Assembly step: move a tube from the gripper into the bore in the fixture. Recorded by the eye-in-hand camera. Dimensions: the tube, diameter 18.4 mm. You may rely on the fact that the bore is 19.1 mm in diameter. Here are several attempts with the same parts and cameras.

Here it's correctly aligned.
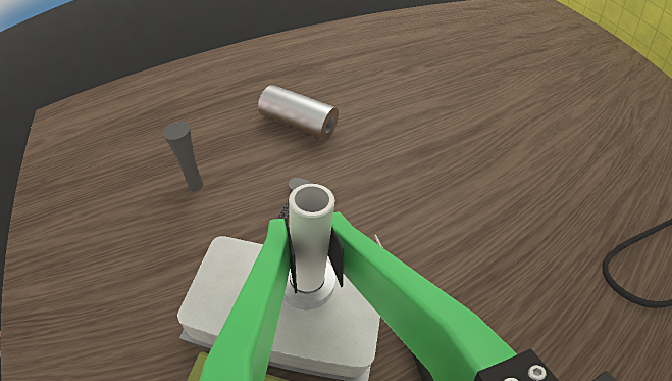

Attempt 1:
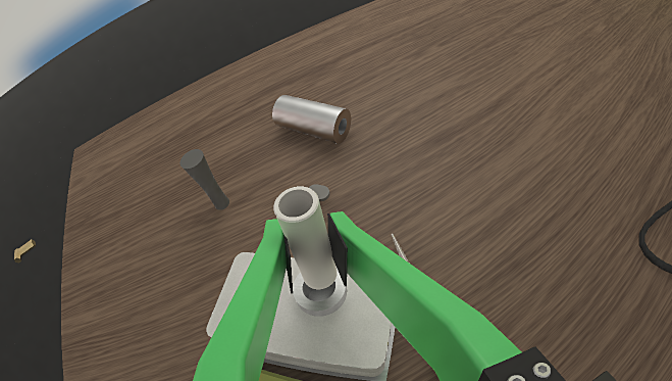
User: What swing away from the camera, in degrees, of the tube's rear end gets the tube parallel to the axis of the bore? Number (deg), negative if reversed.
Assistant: +1

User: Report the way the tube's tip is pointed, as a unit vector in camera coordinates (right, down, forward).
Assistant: [0.29, 0.73, 0.62]

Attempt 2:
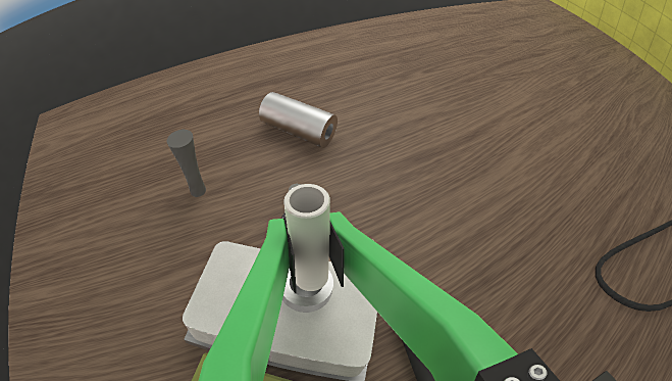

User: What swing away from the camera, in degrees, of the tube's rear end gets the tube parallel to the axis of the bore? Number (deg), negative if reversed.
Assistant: +1

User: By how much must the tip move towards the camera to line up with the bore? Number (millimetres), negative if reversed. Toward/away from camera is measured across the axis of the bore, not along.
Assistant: -2.0

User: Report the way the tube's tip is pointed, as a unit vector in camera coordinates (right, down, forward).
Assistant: [0.14, 0.77, 0.63]

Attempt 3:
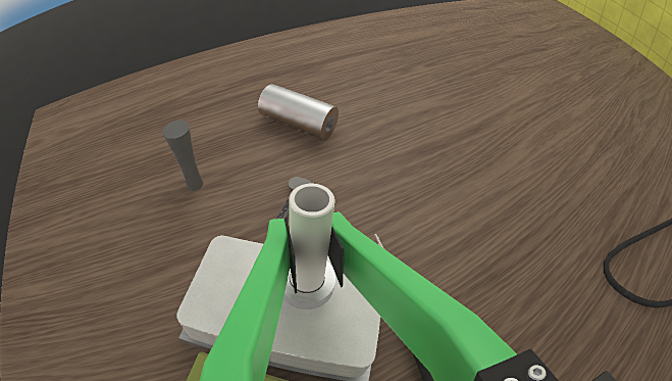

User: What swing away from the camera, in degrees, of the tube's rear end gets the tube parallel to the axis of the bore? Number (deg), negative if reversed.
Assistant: 0

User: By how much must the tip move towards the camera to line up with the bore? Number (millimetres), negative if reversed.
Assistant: +0.3

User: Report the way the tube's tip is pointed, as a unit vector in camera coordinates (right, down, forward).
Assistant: [0.07, 0.77, 0.63]

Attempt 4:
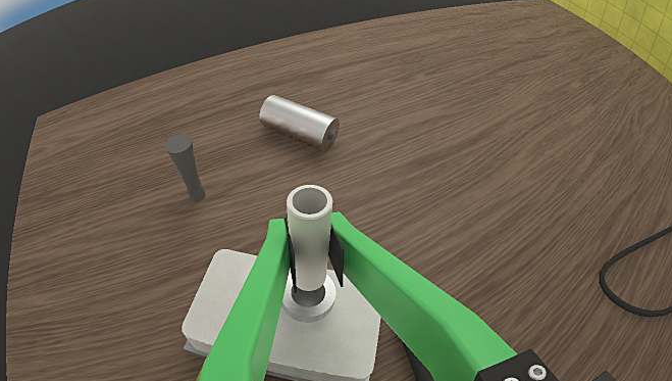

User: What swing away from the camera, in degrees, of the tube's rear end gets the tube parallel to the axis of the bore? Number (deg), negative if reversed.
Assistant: +1

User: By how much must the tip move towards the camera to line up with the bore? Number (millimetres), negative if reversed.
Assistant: +4.7

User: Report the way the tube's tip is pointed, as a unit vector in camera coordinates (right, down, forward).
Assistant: [0.10, 0.76, 0.64]

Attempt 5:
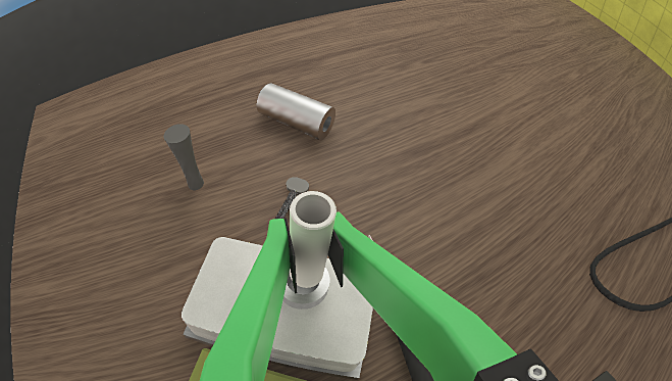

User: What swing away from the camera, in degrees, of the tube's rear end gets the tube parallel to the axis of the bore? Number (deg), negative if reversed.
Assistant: +4

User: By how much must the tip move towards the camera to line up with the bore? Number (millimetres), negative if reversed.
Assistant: -0.9

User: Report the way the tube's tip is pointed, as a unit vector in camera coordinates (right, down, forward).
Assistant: [0.07, 0.69, 0.72]

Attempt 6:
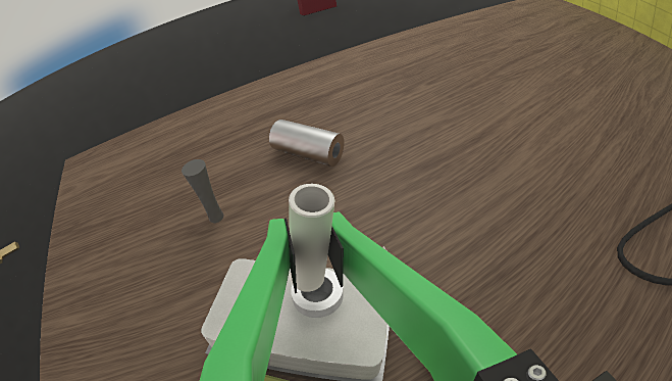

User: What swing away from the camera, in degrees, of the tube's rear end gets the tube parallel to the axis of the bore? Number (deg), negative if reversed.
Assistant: +7

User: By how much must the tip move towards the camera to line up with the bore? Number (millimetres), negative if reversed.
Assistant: -4.3

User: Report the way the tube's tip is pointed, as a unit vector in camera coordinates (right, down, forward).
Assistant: [0.07, 0.77, 0.63]

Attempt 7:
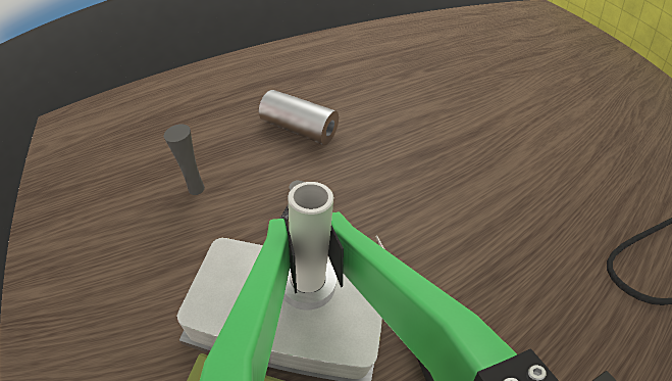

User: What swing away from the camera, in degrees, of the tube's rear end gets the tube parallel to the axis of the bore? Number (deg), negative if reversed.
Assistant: 0

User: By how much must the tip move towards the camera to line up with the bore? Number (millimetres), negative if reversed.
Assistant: 0.0

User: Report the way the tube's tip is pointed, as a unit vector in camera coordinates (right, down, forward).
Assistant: [0.08, 0.79, 0.60]
